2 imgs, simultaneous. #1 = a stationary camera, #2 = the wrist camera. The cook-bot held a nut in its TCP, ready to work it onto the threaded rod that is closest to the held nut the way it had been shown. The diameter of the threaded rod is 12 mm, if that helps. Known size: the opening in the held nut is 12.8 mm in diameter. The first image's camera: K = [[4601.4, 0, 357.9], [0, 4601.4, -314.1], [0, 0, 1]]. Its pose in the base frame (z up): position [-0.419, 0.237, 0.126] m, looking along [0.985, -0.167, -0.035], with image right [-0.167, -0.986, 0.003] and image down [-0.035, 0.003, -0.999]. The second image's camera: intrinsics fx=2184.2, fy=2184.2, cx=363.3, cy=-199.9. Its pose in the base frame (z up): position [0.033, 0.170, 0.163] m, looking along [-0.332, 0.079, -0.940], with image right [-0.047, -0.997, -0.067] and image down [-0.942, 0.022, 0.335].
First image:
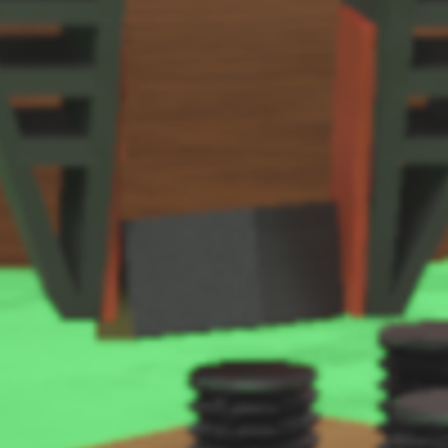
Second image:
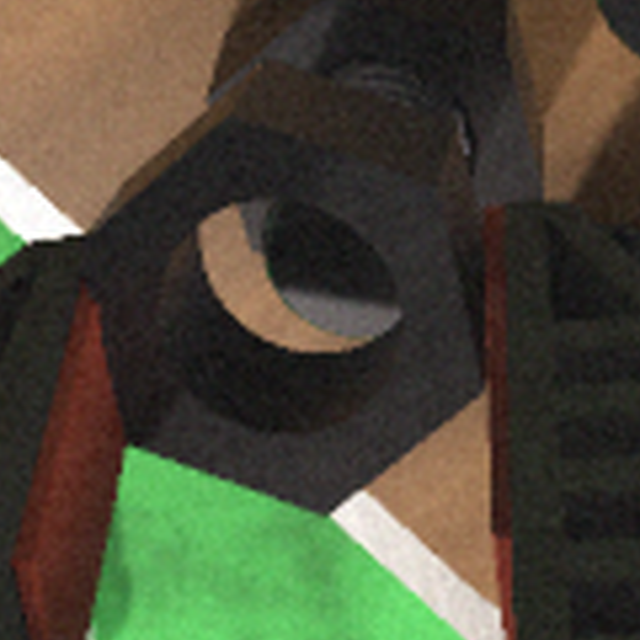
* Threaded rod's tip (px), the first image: (253, 369)
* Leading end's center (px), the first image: (221, 331)
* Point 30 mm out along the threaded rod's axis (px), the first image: (254, 17)
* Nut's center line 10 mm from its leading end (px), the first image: (210, 214)
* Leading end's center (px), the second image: (312, 244)
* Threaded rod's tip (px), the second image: (361, 255)
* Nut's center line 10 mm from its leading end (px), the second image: (279, 317)
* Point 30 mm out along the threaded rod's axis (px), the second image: (315, 614)
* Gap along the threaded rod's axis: 2.8 mm
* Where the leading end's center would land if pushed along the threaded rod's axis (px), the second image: (316, 218)
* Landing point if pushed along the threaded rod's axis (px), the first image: (221, 364)
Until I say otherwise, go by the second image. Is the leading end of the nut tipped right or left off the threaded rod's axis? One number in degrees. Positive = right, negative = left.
6
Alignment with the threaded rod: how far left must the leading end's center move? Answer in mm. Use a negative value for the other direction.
-2.8
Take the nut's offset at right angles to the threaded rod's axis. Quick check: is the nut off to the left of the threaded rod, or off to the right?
It's off to the left.
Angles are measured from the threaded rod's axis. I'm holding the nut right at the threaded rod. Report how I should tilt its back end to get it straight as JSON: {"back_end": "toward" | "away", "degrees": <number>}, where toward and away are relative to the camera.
{"back_end": "away", "degrees": 9}
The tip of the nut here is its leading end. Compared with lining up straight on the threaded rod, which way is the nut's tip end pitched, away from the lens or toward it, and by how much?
Away from the lens, 9°
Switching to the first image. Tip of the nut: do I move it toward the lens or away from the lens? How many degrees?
Away from the lens, 9°
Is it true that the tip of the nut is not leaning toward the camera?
No
